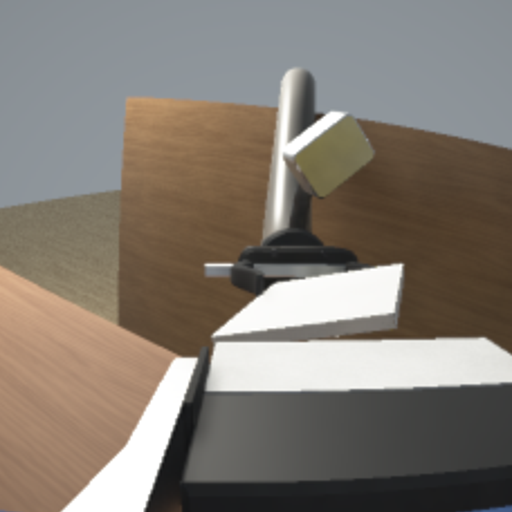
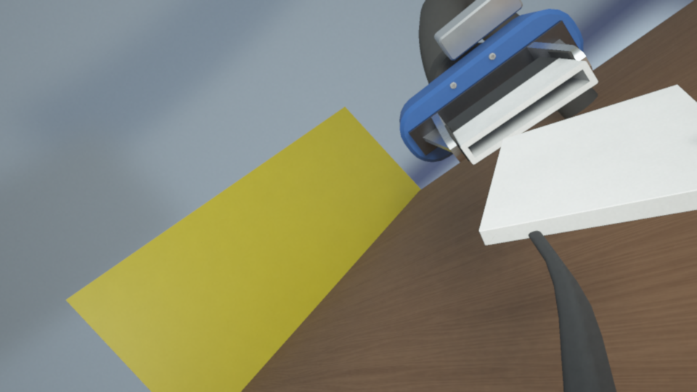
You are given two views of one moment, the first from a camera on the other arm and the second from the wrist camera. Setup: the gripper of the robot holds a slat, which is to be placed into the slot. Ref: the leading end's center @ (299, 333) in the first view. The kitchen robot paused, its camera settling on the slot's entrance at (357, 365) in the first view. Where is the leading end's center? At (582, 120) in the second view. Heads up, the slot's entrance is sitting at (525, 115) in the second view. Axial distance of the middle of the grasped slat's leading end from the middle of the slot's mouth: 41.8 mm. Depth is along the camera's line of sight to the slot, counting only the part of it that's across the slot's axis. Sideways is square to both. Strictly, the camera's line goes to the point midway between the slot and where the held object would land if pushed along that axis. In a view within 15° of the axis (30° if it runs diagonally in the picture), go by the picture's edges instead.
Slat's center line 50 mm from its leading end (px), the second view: (592, 167)
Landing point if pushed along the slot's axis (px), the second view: (548, 105)
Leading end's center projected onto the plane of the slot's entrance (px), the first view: (313, 374)
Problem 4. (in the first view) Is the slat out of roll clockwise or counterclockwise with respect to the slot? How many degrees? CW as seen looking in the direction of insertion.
Clockwise, 12°
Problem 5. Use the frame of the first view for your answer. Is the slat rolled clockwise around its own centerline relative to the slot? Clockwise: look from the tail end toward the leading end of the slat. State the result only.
Yes
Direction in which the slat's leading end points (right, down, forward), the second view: [0.41, -0.47, 0.79]
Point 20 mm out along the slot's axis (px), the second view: (538, 123)
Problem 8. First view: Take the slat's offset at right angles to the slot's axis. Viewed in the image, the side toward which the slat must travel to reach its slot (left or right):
Right
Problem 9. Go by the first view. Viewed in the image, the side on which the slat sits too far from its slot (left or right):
Left
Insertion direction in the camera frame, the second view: [0.12, -0.37, 0.92]
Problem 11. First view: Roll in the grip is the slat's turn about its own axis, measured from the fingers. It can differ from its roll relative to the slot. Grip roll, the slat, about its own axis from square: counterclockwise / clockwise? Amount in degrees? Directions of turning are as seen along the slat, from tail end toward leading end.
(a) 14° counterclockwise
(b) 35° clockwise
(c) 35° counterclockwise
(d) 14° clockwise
d
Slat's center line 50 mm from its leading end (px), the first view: (326, 295)
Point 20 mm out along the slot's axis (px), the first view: (344, 344)
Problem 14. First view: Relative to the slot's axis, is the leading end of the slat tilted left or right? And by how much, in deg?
Left, 19°
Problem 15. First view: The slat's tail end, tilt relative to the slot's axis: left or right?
Right
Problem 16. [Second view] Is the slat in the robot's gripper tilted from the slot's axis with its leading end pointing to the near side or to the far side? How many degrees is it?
Far side, 12°
